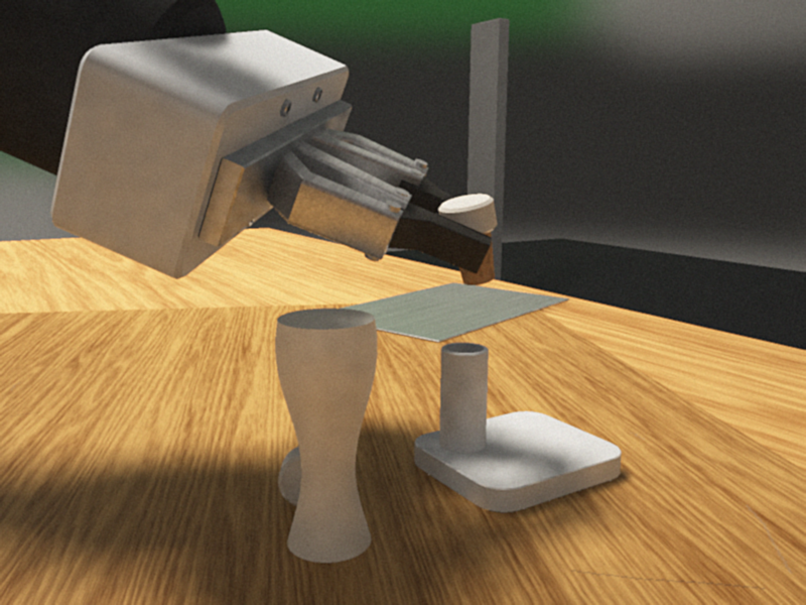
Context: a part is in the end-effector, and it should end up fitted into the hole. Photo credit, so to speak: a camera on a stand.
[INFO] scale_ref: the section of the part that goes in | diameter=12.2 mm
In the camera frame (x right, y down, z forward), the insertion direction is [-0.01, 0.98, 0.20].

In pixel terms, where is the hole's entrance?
(464, 347)
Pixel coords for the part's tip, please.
(478, 279)
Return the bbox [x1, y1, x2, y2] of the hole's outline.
[445, 343, 484, 353]
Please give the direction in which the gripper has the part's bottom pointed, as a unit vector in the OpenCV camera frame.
[0.20, 0.92, 0.34]
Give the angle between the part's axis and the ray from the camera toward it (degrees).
70.7°
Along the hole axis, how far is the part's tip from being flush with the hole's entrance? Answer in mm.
23 mm
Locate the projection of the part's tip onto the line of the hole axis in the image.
(466, 278)
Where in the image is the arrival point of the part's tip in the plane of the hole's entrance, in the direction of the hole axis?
(476, 349)
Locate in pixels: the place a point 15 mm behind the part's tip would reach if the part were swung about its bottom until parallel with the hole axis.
(480, 232)
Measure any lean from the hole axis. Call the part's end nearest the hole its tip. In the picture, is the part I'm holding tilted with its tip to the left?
No
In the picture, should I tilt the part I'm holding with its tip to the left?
Yes
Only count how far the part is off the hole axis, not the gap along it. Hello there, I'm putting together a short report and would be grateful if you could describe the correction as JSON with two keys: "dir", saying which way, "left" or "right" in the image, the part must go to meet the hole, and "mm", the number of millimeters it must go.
{"dir": "left", "mm": 4}
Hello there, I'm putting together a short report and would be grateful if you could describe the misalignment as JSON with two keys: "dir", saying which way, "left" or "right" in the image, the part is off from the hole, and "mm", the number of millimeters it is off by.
{"dir": "right", "mm": 4}
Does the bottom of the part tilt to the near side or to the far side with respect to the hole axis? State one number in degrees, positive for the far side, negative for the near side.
9.9
